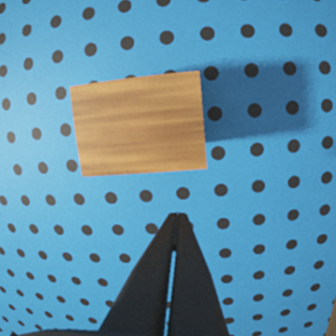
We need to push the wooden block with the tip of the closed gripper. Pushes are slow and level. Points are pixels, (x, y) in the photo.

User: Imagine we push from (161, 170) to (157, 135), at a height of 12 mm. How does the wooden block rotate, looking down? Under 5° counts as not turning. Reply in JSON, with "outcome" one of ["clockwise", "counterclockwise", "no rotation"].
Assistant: {"outcome": "no rotation"}
